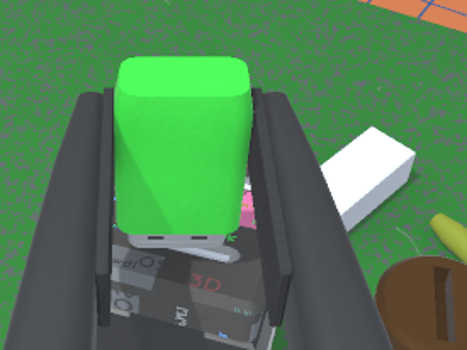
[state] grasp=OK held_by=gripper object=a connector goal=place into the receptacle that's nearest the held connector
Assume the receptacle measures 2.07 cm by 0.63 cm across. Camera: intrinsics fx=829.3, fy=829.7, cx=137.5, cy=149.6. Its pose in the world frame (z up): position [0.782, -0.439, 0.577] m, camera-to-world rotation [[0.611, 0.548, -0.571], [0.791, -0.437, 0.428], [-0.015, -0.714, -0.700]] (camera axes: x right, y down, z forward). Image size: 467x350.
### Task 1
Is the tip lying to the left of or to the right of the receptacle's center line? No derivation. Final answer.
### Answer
Left
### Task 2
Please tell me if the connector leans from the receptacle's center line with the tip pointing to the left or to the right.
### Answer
Right
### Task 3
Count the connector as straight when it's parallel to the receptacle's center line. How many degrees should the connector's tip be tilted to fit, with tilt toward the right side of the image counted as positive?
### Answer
-3°
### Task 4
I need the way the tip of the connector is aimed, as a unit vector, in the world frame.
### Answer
[0.00, -0.02, -1.00]
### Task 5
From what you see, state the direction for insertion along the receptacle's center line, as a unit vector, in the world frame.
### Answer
[0.18, -0.26, -0.95]
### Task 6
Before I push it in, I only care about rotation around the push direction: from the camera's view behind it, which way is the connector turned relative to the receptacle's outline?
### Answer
Counterclockwise
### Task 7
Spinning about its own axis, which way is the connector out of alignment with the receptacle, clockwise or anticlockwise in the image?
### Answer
It's out anticlockwise.
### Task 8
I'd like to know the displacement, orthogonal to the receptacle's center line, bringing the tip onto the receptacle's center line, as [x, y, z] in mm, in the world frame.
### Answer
[0.6, 4.6, -1.1]
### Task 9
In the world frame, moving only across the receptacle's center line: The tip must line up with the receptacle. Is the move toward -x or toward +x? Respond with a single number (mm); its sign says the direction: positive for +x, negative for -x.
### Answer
0.6
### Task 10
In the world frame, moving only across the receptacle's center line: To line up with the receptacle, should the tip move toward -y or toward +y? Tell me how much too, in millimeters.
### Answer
+y, 4.6 mm
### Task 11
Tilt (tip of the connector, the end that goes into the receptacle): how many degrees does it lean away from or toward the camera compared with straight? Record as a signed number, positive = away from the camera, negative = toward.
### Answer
17°
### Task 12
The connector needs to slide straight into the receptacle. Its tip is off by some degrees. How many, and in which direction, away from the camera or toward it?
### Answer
17 degrees, away from the camera.
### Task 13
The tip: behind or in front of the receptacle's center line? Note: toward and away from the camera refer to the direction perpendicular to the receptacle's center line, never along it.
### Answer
In front
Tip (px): (176, 238)
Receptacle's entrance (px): (192, 246)
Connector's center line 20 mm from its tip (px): (179, 170)
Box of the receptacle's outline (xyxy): [146, 230, 239, 262]
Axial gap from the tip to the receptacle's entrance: 3.4 mm
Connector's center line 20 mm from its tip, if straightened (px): (186, 154)
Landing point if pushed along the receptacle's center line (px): (174, 251)
